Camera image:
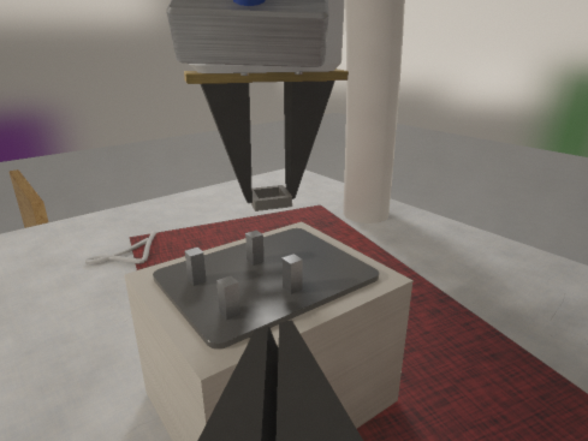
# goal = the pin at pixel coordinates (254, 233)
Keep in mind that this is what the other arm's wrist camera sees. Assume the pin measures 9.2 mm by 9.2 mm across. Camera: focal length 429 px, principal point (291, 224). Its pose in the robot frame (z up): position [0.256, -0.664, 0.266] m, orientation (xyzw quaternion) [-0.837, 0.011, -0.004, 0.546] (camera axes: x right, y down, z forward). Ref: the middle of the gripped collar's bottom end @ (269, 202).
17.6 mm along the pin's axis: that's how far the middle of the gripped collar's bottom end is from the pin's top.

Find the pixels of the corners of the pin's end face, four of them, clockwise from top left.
(245, 233), (256, 230), (263, 234), (252, 237)
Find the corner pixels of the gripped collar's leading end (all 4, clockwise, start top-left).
(247, 198), (283, 194), (293, 207), (254, 211)
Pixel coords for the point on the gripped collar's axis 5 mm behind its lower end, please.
(269, 196)
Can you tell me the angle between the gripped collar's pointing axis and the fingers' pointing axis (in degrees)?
1.2°
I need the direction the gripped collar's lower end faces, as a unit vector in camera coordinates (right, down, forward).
[0.02, 0.91, 0.41]
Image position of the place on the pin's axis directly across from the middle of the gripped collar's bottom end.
(253, 211)
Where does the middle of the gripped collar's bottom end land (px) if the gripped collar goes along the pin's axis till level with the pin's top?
(270, 224)
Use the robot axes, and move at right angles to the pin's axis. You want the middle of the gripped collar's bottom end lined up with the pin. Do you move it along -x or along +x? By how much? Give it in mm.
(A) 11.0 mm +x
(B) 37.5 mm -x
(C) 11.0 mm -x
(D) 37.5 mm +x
C
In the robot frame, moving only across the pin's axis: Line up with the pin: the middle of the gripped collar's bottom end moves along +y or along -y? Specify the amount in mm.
-y, 15.8 mm
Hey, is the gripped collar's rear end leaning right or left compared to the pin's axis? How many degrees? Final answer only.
left, 0.7°
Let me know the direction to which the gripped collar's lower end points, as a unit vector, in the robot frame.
[0.01, 0.00, -1.00]
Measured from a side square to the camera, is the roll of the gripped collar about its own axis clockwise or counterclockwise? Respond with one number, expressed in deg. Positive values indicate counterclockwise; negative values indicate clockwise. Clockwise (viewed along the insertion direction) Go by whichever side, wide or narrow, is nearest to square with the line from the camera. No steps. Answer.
12.3
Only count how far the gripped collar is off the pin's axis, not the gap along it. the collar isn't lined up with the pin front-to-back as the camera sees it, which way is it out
back, away from the camera
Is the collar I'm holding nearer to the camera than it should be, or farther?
It's farther than it should be.
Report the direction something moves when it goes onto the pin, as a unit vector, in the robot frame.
[0.00, 0.00, -1.00]
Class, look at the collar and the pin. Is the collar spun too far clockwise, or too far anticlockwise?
clockwise
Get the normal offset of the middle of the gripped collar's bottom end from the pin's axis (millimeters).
19.2 mm
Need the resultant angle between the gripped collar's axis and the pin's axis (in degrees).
0.8°
